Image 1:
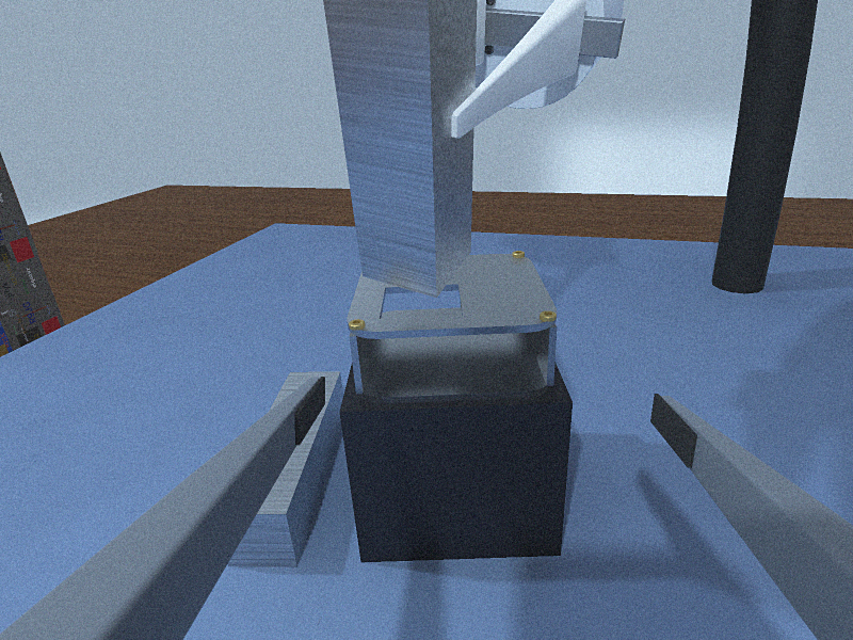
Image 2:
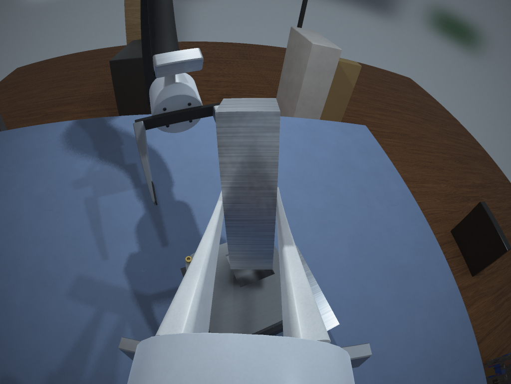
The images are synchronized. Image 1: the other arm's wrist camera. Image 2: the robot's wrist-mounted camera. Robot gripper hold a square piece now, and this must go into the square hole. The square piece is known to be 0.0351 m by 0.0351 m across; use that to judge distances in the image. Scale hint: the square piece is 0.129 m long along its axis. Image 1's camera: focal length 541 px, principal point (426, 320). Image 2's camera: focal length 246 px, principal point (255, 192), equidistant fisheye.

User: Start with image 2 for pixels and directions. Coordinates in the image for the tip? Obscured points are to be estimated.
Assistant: (251, 254)
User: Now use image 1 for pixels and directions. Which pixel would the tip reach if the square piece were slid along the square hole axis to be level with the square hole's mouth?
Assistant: (420, 302)
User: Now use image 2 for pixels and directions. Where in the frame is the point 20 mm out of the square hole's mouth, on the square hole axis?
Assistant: (252, 255)
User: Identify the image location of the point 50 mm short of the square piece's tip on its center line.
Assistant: (250, 209)
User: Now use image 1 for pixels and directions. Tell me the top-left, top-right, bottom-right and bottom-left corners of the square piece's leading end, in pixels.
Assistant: (401, 234), (470, 252), (436, 298), (362, 276)
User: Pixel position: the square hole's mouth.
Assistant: (421, 300)
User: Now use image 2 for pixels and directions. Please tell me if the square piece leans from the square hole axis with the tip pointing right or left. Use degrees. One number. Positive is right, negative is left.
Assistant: 11
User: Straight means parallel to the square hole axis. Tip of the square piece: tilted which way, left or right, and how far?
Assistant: 11° to the right
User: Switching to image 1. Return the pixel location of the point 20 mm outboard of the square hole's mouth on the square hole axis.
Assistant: (418, 258)
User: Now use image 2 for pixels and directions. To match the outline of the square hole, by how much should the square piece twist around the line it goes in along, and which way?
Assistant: Anticlockwise, 27°.
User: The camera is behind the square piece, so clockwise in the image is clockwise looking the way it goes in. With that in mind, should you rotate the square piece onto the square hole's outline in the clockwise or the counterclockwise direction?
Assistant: Rotate it in the counterclockwise direction.
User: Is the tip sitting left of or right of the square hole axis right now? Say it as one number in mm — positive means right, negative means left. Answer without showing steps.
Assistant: -0.9
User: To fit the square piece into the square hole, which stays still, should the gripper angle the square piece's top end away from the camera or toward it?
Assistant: Angle the top end 13 degrees toward the camera.
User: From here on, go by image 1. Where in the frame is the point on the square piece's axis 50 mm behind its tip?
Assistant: (411, 155)
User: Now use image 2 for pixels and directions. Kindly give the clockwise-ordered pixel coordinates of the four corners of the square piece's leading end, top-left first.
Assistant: (233, 239), (271, 240), (272, 269), (230, 269)
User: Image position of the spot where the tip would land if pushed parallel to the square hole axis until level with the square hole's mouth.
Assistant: (249, 262)
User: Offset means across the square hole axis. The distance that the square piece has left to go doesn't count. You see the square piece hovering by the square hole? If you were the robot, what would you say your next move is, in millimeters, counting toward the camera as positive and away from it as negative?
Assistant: +1.9 mm
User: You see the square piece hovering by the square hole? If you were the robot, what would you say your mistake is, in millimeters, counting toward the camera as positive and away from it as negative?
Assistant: -1.9 mm
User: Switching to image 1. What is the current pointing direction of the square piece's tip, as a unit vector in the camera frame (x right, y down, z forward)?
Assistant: [0.03, 0.74, 0.67]
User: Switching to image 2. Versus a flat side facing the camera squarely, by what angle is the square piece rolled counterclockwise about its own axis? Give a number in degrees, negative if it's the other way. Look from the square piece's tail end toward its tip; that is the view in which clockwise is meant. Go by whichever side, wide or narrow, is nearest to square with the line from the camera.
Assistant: -2
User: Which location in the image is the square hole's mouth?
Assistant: (249, 264)
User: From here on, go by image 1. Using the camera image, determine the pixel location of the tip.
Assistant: (417, 263)
